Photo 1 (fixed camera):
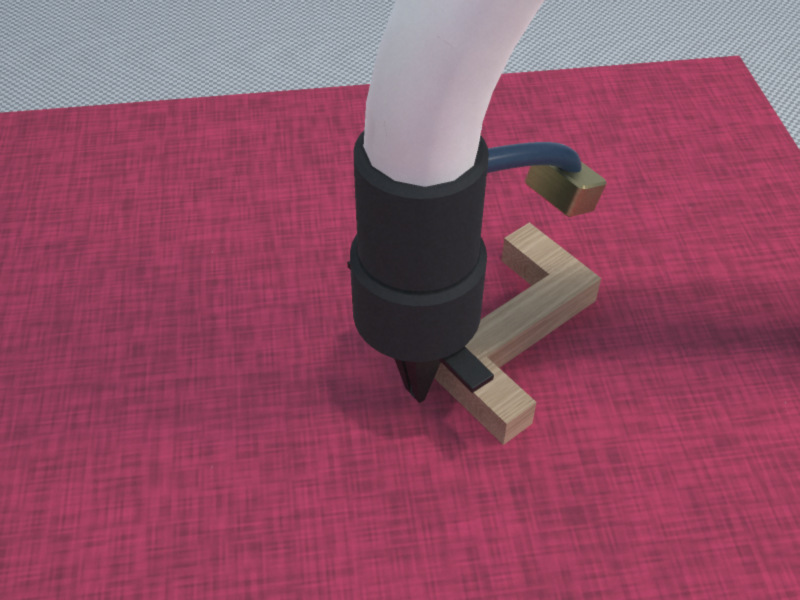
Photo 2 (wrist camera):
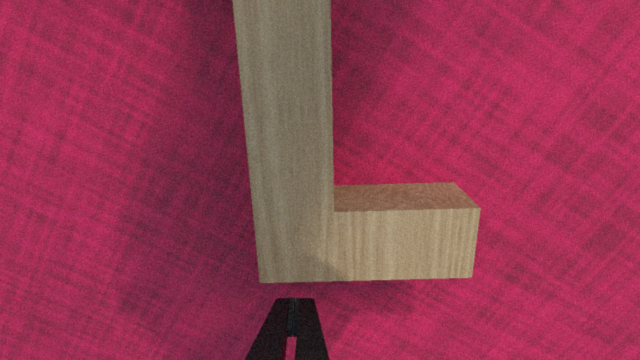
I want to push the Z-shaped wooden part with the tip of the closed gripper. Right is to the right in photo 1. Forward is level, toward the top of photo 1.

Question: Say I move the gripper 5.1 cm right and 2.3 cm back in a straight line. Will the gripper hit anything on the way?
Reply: Yes.
